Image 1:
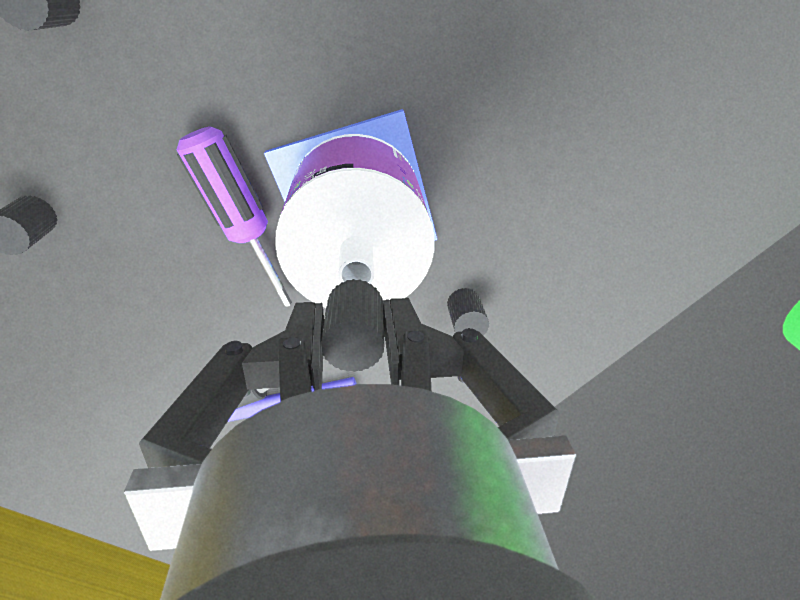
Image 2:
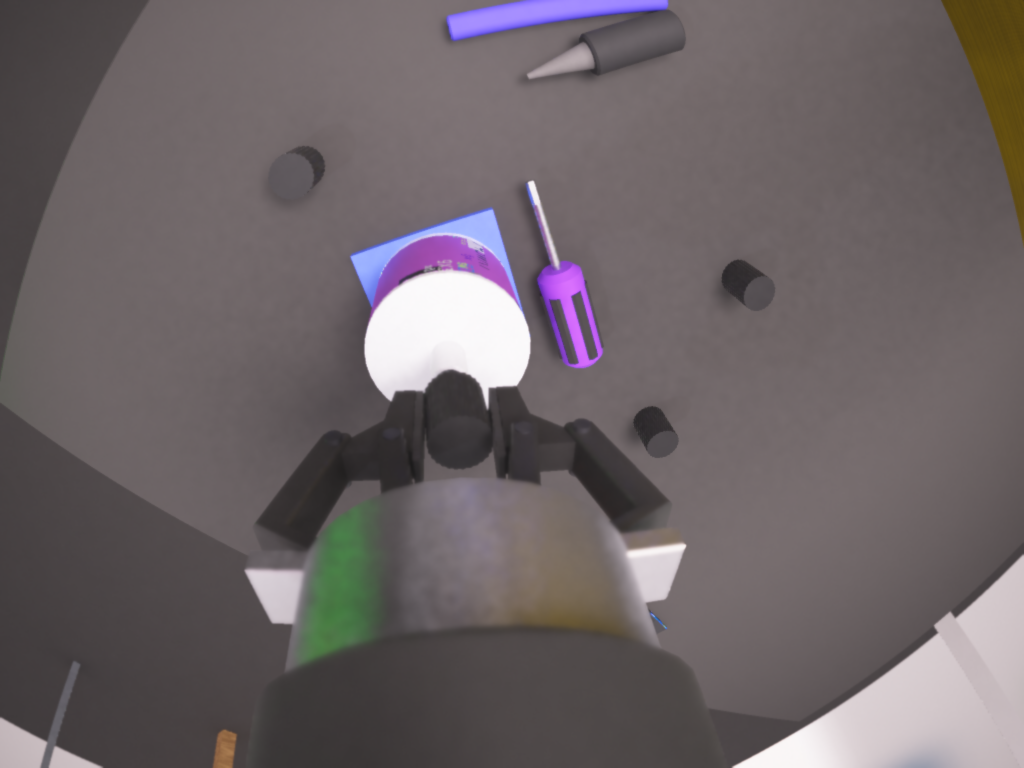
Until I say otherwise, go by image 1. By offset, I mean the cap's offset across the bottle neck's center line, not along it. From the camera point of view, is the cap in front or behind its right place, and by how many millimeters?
Behind, 3 mm
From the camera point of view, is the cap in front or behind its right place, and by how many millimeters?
Behind, 3 mm
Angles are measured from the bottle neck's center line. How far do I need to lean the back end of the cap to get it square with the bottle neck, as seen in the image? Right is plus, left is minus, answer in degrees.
2°
